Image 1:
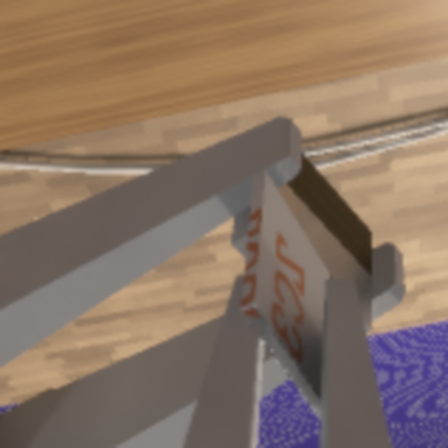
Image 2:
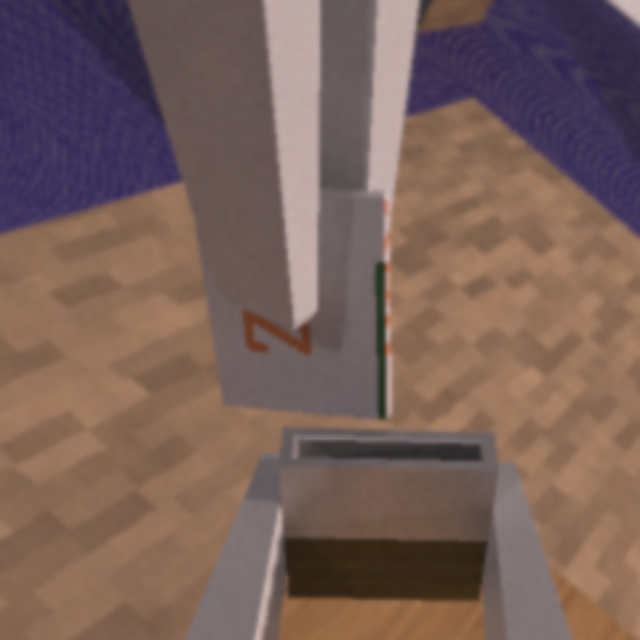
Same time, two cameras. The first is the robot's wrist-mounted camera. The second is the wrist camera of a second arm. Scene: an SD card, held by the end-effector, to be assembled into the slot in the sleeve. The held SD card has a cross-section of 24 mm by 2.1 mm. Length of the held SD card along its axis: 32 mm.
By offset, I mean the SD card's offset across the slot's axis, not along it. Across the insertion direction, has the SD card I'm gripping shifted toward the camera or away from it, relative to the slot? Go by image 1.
It has shifted toward the camera.
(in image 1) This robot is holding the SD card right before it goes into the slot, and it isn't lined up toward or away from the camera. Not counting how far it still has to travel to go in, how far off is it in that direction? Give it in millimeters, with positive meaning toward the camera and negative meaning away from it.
+13.7 mm
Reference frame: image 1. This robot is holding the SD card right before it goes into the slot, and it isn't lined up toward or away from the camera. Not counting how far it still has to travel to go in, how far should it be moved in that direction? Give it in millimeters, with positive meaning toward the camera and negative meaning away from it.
-13.7 mm
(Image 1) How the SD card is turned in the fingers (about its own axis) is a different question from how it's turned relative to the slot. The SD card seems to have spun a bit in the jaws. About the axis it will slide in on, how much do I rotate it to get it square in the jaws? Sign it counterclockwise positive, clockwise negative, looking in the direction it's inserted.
-29°
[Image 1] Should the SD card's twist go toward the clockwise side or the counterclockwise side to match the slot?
counterclockwise
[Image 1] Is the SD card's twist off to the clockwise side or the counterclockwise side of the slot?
clockwise
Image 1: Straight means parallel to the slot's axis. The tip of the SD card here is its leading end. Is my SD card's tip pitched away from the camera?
Yes.
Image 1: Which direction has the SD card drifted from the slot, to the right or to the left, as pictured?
It has drifted to the left.
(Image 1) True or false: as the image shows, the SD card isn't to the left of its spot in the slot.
False
